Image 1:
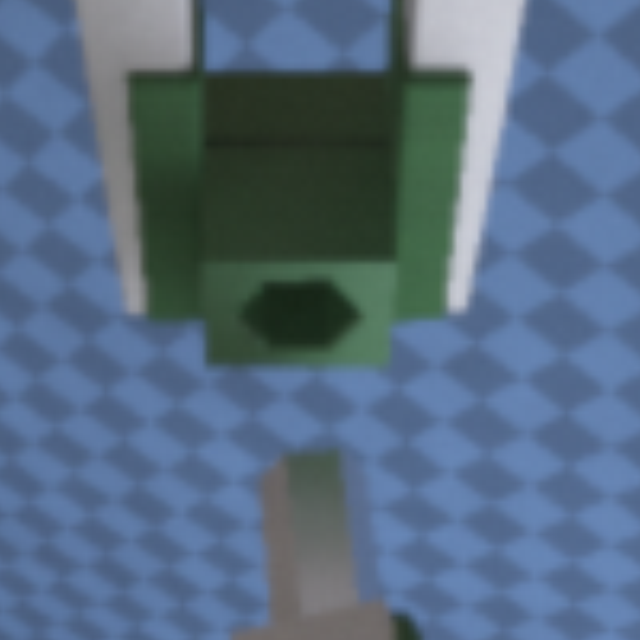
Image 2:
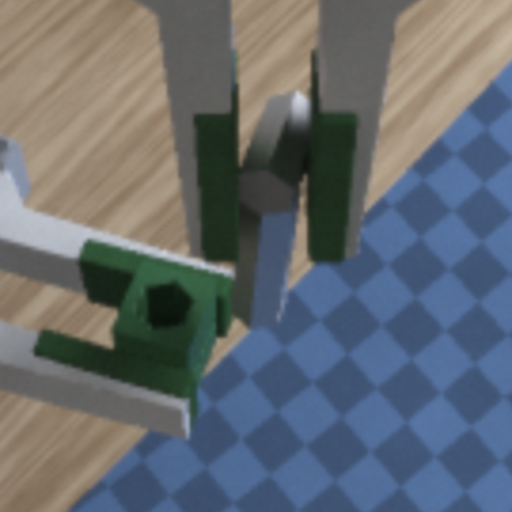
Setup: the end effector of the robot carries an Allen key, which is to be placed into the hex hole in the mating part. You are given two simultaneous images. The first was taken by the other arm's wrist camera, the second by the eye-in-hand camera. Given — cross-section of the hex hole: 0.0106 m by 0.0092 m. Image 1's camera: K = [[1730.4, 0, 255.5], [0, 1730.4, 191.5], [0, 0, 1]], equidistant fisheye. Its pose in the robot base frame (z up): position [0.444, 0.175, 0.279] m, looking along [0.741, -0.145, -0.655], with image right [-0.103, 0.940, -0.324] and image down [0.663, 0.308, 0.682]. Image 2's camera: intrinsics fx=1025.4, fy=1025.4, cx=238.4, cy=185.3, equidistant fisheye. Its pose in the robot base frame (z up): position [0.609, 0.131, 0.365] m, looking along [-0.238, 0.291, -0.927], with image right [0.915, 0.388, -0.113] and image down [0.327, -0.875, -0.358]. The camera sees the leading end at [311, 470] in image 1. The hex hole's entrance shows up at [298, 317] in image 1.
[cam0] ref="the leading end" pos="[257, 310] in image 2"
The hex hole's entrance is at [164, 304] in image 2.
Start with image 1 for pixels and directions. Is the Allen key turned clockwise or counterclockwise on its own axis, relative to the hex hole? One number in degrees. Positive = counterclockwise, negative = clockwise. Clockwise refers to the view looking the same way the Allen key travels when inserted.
+1

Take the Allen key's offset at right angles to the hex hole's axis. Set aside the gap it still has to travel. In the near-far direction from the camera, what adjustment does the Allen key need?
Move it nearer the camera.

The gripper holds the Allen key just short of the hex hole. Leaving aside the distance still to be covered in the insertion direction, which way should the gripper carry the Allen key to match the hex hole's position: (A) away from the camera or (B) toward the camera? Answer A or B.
B

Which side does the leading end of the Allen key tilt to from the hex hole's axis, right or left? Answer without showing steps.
Left

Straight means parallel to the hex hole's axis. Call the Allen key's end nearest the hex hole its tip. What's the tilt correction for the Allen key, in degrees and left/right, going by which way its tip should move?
4° right
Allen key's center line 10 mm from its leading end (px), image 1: [321, 565]
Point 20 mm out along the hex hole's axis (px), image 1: [302, 518]
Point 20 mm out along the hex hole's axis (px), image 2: [159, 239]
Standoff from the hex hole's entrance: 4.6 mm
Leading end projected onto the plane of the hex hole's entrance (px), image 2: [257, 323]
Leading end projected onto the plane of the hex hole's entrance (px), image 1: [310, 428]

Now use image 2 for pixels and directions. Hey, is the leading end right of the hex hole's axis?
Yes

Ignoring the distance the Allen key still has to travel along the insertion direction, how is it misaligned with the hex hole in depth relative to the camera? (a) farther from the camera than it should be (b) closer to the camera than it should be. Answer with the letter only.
b

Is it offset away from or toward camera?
Toward
